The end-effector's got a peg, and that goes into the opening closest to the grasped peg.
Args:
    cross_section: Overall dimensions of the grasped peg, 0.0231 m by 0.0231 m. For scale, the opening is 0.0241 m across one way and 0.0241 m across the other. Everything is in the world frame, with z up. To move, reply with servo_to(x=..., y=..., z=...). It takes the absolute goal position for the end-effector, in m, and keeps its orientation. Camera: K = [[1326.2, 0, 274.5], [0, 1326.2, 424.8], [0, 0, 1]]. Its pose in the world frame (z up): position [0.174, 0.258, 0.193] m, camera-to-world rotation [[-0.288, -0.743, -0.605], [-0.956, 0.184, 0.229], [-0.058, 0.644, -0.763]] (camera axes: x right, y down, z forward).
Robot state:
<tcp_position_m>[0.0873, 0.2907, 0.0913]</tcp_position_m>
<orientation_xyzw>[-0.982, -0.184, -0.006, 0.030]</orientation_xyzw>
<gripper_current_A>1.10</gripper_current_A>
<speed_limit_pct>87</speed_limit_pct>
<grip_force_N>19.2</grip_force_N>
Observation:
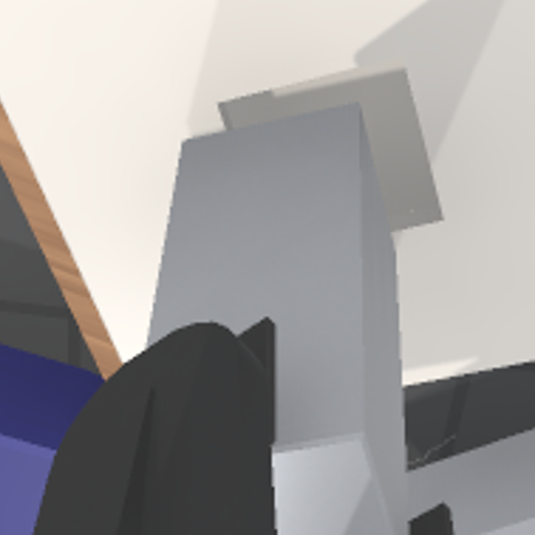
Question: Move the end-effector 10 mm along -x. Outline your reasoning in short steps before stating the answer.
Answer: Now at [0.0873, 0.2907, 0.0913]
Move by [-0.0100, 0.0000, 0.0000]
x: 0.0873 - 0.0100 = 0.0773
y: 0.2907 + 0.0000 = 0.2907
z: 0.0913 + 0.0000 = 0.0913
=> servo_to(x=0.0773, y=0.2907, z=0.0913)
